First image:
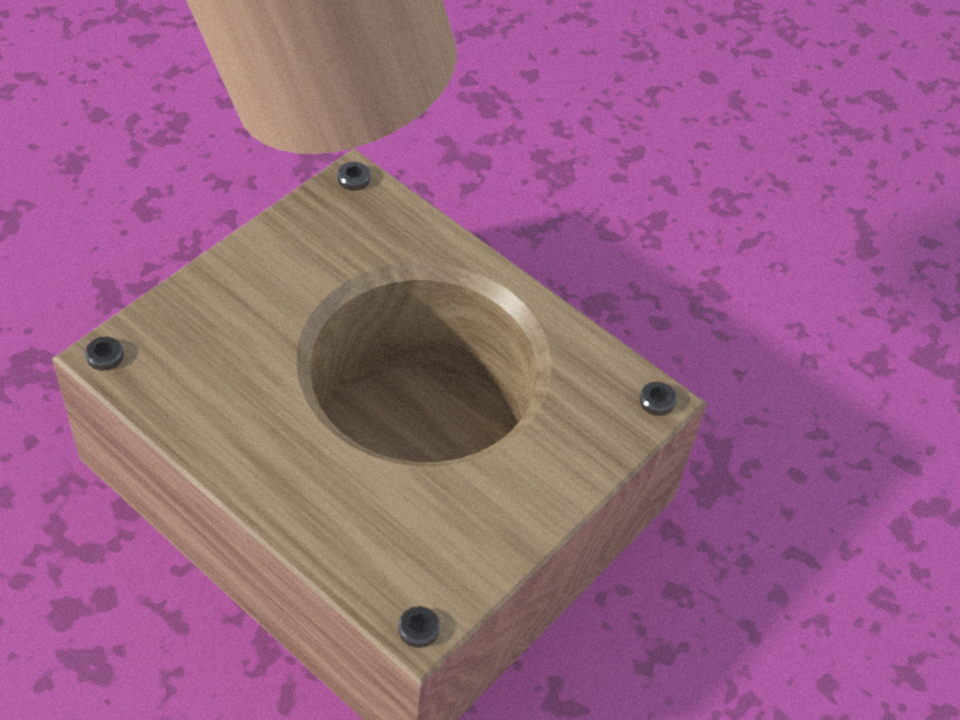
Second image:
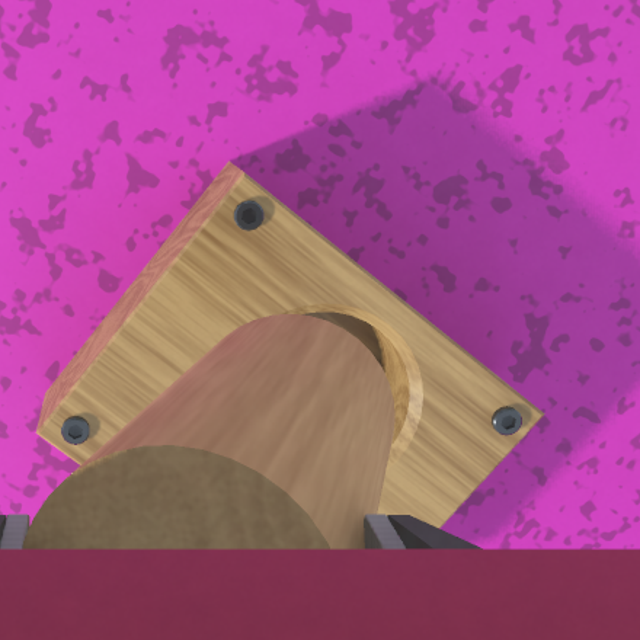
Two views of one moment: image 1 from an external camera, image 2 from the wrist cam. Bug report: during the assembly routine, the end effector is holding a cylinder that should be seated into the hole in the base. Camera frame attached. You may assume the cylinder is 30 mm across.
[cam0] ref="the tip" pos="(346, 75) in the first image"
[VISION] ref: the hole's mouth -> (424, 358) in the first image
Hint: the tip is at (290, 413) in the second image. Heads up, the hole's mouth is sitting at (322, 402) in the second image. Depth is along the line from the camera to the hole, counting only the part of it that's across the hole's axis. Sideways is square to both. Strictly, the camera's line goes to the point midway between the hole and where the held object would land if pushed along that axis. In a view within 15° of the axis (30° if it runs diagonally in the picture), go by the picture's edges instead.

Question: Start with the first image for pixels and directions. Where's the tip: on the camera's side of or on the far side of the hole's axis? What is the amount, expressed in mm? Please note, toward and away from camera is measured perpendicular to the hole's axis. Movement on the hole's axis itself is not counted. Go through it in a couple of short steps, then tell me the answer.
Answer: The first image: tip at (346, 75), hole at (424, 358)
The second image: tip at (290, 413), hole at (322, 402)
Let g be the gap along the axis, d the offset away from the first image's camera, and s the offset to the right in the first image
s ≈ -12.3 mm
In the first image it looks 36.4 mm out along the axis: 0.6 g + 0.8 d + 0.04 s = 36.4
In the second image it looks -0.9 mm out along the axis: 0.34 g - 0.83 d + 0.44 s = -0.9
Solving: g = 44.5 mm, d = 12.8 mm
Final answer: far side, 12.8 mm
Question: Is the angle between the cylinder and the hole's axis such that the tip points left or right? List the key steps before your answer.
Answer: Tip at (346, 75)
10 mm back along its center line: (323, 13)
If it were straight, that would be at (345, 15)
The difference has a component of 23.2 px left
At about 7.98 px/mm, that's 23.2 / 7.98 = 2.9 mm
Its back end leans asin(2.9 / 10) = 17° that way, so its tip points right
Final answer: right
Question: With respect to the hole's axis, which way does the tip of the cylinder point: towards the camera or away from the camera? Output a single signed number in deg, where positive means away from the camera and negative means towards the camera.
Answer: -4
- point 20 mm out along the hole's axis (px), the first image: (430, 273)
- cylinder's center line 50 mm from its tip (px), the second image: (221, 532)
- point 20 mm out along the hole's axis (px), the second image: (343, 436)
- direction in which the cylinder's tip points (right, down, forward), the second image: [0.30, -0.20, 0.93]
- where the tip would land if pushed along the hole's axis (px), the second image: (254, 342)
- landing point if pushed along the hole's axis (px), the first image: (346, 290)
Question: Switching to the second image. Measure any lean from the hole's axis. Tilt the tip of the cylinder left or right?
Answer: Left
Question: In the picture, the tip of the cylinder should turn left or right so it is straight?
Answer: left
